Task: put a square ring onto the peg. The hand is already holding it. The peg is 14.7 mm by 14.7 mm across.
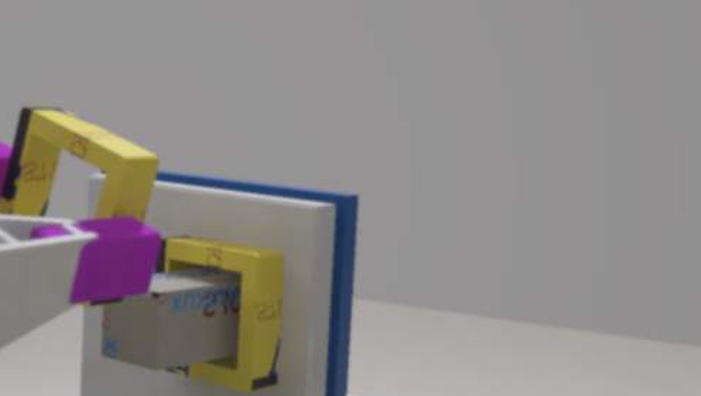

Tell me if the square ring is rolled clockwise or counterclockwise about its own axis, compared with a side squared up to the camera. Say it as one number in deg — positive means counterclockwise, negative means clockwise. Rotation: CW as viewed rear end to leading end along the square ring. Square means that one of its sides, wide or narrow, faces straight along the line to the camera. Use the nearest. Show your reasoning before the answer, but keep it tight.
Across its leading end, its midline runs from (71, 273) to (107, 130)
Square to the camera, that would run from (93, 280) to (84, 126)
So it's rolled about 24° clockwise
So: -24
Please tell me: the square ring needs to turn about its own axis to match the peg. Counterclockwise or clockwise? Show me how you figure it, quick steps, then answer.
Across its leading end, its midline runs from (71, 273) to (107, 130)
Matched to the peg, that would run from (85, 279) to (92, 126)
So it's rolled about 16° clockwise
So: Counterclockwise
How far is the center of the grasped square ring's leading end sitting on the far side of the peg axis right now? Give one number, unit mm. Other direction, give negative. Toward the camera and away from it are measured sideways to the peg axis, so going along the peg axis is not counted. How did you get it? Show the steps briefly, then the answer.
Leading end at (89, 203), peg at (129, 324)
Gap along the axis ≈ 15.8 mm
Pushed straight on, it lands at (151, 199)
Its miss has a component of 35.8 px closer to the camera
Scale that way ≈ 3.79 px/mm
Offset = 35.8 / 3.79 = 9.4 mm
So: -9.4
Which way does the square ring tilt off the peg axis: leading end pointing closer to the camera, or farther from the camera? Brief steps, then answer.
Leading end at (89, 203)
10 mm back along its center line: (47, 205)
If it were straight, that would be at (46, 206)
The difference has a component of 1.1 px closer to the camera
At about 3.87 px/mm, that's 1.1 / 3.87 = 0.3 mm
Its rear end leans asin(0.3 / 10) = 2° that way, so its leading end points farther from the camera
So: Farther
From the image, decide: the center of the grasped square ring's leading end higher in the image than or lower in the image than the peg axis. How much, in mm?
Higher, 22.8 mm
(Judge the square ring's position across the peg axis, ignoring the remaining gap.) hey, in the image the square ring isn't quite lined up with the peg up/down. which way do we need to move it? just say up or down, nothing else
down
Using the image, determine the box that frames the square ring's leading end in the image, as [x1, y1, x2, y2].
[23, 105, 162, 305]
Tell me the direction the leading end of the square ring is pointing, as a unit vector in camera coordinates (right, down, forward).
[0.69, -0.03, 0.72]
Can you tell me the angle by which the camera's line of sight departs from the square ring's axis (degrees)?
45 degrees
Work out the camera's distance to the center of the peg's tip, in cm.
24.6 cm
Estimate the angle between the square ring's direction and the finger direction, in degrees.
2 degrees
